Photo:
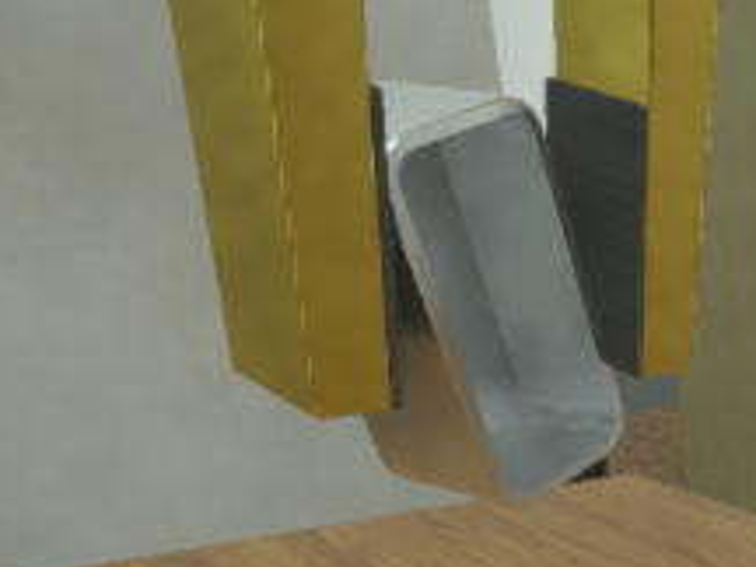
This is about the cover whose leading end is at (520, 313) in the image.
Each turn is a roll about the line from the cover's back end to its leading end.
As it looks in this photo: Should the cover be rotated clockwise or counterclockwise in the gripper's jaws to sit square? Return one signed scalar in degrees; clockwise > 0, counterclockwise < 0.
+17
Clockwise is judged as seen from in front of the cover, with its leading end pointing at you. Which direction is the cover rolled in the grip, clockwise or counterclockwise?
counterclockwise
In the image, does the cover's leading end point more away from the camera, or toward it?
toward
